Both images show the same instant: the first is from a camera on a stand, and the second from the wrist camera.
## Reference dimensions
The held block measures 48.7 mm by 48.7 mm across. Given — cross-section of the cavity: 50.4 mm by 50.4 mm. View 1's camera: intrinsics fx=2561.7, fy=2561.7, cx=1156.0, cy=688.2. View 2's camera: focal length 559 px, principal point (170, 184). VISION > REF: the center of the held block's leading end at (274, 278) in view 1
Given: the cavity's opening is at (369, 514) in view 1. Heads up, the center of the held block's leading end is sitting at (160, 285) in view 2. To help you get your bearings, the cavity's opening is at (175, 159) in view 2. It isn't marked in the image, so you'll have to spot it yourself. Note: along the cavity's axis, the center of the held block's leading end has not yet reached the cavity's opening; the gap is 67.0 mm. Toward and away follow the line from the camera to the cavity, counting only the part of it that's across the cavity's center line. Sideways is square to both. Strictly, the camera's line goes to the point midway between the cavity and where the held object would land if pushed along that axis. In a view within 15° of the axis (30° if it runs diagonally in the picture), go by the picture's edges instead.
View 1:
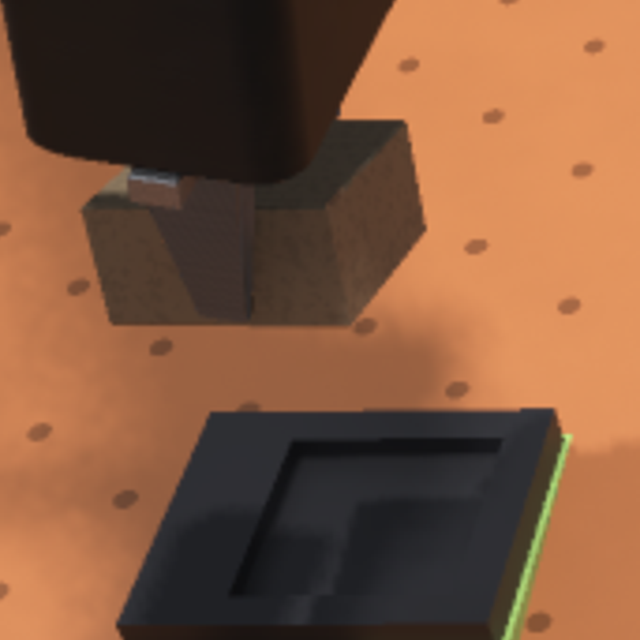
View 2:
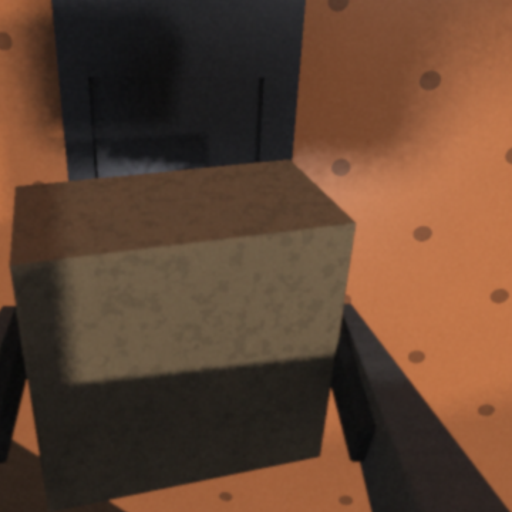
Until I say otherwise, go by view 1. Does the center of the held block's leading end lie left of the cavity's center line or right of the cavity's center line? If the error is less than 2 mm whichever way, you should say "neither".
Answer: neither
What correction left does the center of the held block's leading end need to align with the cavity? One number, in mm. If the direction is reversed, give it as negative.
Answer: 0.2
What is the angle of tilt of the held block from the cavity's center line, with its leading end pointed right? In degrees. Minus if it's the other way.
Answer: -9
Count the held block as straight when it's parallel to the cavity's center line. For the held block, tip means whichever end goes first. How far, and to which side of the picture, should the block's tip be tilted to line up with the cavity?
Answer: 9° to the right
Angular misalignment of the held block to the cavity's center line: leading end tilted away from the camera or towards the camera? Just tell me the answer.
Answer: towards
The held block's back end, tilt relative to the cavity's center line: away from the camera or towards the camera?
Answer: away
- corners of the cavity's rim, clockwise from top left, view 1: (291, 439), (504, 437), (452, 595), (227, 596)
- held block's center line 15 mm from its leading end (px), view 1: (259, 209)
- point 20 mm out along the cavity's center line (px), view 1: (342, 449)
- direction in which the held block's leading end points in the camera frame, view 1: [0.02, 0.84, 0.54]
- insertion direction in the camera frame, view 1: [0.06, 0.67, 0.74]
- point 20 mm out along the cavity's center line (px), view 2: (172, 186)
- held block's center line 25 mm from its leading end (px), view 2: (192, 379)
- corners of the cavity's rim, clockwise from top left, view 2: (87, 76), (264, 77), (255, 233), (98, 230)
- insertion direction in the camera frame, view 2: [0.06, -0.41, 0.91]
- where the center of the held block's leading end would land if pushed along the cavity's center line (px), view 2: (177, 159)
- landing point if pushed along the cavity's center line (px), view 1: (369, 513)
